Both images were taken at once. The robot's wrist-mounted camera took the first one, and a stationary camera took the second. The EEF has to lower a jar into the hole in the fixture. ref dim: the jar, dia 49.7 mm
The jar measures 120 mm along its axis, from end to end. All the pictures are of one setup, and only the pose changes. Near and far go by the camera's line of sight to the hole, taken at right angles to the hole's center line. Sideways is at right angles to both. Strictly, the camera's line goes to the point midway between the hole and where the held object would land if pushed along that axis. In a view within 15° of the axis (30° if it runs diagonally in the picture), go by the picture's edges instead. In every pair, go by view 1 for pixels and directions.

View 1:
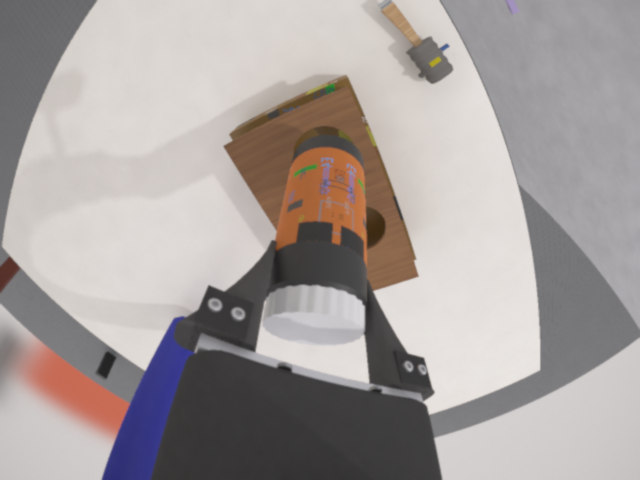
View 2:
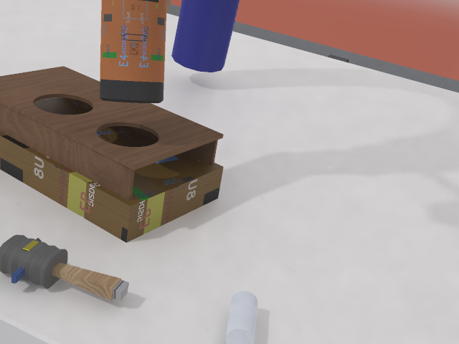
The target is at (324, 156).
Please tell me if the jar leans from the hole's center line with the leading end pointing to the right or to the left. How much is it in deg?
right, 2°

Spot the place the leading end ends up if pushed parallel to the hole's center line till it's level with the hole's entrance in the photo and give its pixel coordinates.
(328, 148)

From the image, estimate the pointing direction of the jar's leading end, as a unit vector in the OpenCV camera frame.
[0.08, -0.80, 0.59]

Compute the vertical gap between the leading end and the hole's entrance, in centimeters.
3.1 cm

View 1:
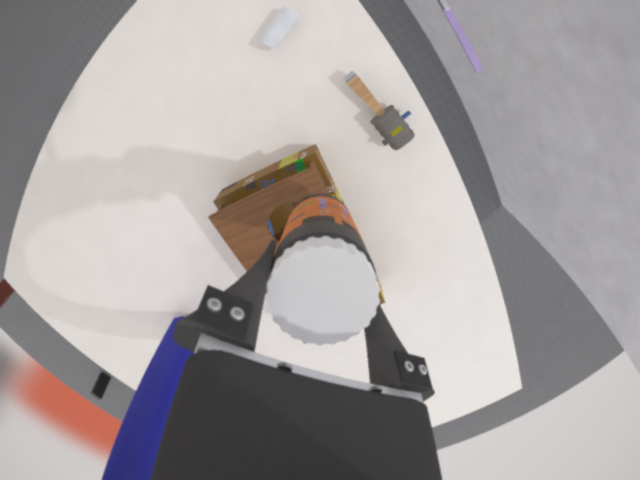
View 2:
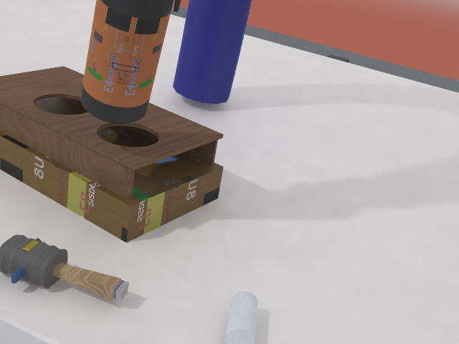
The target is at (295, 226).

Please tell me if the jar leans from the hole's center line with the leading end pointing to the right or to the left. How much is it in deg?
right, 1°

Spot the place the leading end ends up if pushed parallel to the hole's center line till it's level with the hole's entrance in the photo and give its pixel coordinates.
(320, 205)

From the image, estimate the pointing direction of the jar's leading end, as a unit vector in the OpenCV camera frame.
[-0.01, -0.31, 0.95]

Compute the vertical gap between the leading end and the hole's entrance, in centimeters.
3.4 cm

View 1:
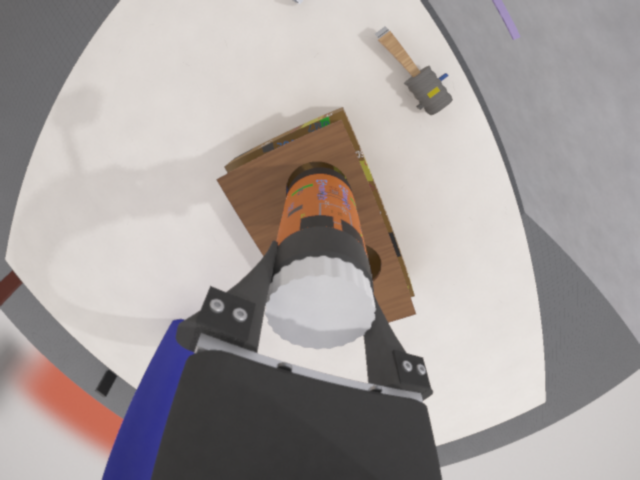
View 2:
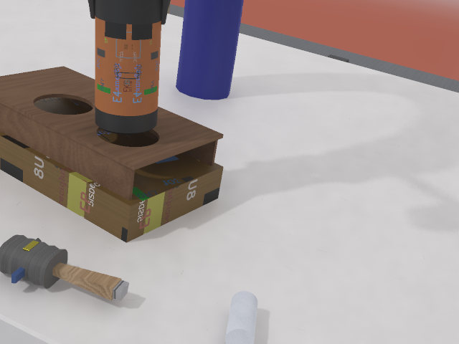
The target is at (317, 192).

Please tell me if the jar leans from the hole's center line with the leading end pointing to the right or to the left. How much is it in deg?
left, 4°

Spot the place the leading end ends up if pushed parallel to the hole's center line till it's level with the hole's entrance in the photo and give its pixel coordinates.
(320, 193)

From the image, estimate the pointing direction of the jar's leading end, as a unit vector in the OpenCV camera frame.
[0.00, -0.54, 0.84]

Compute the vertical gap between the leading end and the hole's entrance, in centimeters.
0.9 cm

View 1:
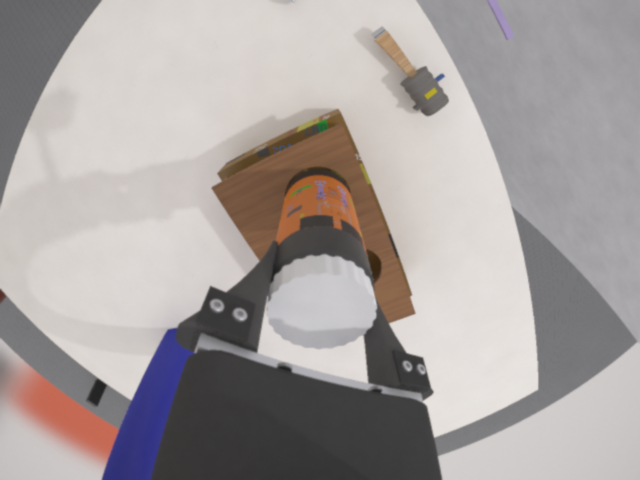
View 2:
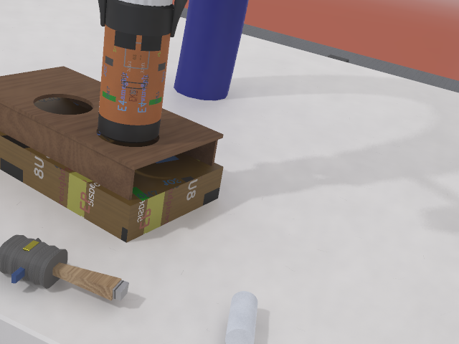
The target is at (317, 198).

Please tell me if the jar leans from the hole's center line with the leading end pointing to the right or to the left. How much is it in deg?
0°

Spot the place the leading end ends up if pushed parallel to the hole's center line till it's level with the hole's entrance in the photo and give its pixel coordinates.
(318, 197)

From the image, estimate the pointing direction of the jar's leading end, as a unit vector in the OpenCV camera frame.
[-0.02, -0.53, 0.85]

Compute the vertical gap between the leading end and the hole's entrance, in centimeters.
0.2 cm

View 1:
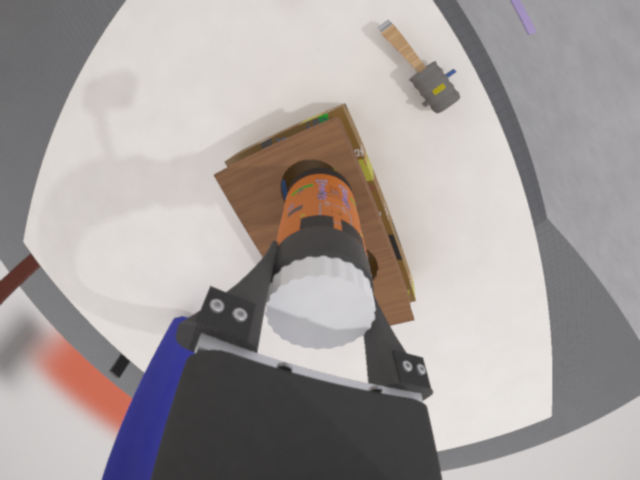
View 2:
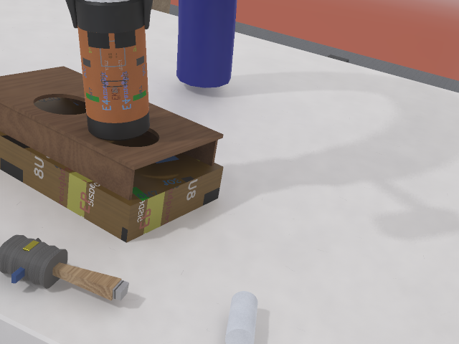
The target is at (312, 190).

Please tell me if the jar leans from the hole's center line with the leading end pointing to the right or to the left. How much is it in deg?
left, 9°

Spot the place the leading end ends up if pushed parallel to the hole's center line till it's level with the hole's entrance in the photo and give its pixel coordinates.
(320, 195)

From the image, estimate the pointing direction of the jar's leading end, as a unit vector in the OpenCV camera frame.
[0.00, -0.54, 0.84]

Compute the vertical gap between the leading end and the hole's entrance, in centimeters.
0.4 cm
